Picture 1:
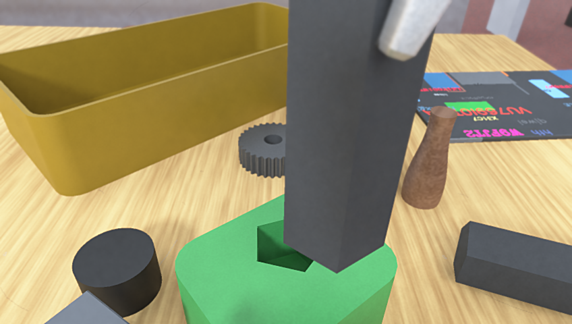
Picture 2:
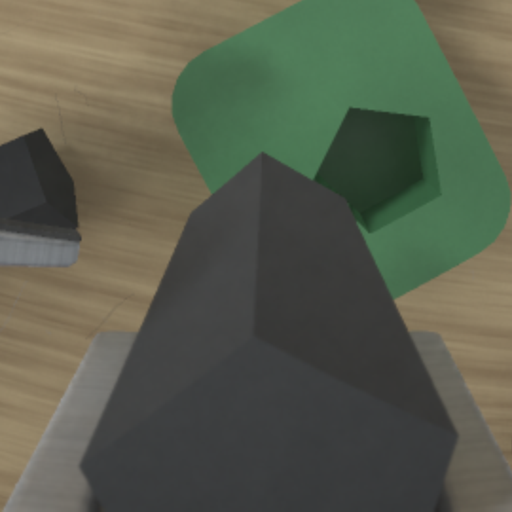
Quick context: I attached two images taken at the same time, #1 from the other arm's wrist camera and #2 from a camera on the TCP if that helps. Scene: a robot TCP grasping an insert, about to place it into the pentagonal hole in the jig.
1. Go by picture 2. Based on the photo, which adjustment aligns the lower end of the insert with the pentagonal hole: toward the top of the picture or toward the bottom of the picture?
up
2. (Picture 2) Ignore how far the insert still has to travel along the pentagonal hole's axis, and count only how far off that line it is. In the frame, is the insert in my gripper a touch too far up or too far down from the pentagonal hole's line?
down
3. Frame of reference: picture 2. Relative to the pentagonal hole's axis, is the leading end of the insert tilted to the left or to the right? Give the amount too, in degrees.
0 degrees
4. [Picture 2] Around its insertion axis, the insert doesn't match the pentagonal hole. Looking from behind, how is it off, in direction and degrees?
Clockwise by 22°
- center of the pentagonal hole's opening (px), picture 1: [289, 242]
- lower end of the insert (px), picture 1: [332, 232]
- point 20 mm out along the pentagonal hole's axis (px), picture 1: [290, 198]
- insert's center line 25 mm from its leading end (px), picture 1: [341, 155]
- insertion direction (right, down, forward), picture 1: [-0.02, 0.82, 0.57]
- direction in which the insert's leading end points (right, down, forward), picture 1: [-0.02, 0.82, 0.57]
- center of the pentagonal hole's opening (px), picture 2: [381, 167]
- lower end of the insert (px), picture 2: [270, 230]
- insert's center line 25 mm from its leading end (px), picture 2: [270, 270]
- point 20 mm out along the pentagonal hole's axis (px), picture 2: [396, 184]
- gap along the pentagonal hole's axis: 25.9 mm
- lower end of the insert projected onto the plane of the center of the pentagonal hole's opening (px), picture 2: [269, 200]
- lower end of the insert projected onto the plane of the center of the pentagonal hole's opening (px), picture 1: [324, 292]
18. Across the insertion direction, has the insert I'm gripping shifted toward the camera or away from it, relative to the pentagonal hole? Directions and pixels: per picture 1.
It has shifted toward the camera.
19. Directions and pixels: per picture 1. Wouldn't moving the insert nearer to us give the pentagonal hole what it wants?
No
